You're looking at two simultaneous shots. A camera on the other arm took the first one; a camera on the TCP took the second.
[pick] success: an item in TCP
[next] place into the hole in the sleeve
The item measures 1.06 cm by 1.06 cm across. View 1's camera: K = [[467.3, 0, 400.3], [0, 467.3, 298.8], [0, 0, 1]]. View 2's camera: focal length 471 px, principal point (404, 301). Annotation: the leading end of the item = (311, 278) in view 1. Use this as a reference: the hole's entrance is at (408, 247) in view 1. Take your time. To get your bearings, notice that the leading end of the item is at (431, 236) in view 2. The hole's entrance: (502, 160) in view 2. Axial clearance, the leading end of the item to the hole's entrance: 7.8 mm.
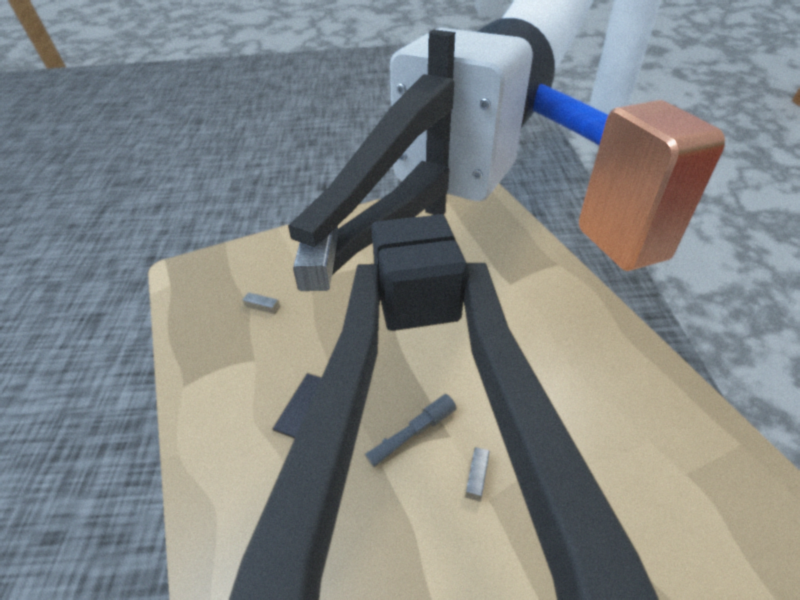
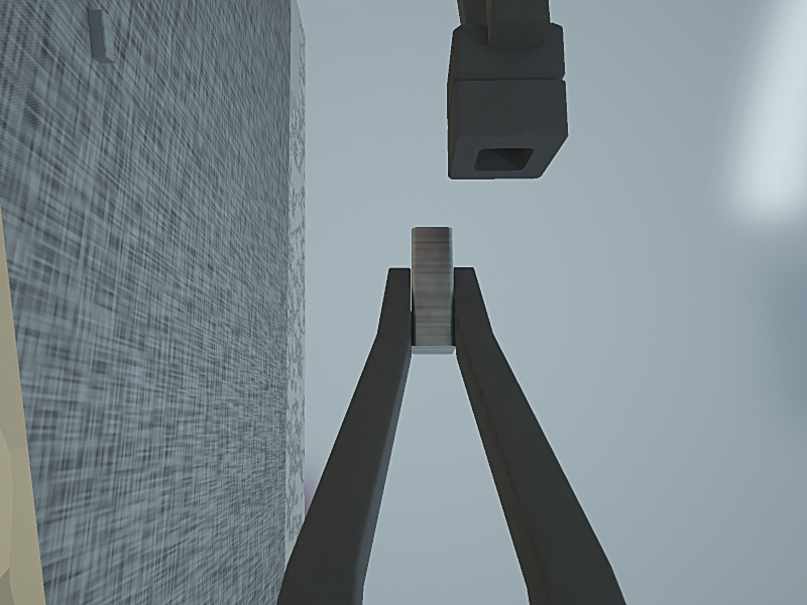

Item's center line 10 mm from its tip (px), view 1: (315, 259)
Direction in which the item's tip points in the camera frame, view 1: [0.01, 0.68, -0.73]
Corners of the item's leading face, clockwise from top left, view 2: (411, 227), (452, 227), (449, 244), (411, 244)
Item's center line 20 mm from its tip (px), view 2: (432, 307)
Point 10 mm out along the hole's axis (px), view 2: (503, 206)
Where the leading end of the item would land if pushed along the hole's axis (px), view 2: (431, 207)
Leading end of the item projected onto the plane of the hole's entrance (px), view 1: (313, 295)
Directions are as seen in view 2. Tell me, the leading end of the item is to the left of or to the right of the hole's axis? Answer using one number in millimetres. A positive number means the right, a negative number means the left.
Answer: -17
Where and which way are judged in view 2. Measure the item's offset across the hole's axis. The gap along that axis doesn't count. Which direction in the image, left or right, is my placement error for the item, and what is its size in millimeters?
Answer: Left, 17 mm
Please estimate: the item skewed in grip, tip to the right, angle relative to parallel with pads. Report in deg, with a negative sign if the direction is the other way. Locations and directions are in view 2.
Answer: 0.5
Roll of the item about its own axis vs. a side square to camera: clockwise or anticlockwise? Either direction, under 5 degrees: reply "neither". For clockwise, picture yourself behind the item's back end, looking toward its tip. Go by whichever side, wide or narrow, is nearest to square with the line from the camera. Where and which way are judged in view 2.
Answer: neither
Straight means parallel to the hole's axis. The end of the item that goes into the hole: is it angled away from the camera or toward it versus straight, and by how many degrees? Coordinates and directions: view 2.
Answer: Away from the camera, 10.4°
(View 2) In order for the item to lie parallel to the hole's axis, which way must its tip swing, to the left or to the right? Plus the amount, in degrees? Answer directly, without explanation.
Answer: 0.7 degrees right
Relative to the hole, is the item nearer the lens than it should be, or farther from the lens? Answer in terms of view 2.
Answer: Farther
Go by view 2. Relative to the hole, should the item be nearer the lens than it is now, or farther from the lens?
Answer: Nearer
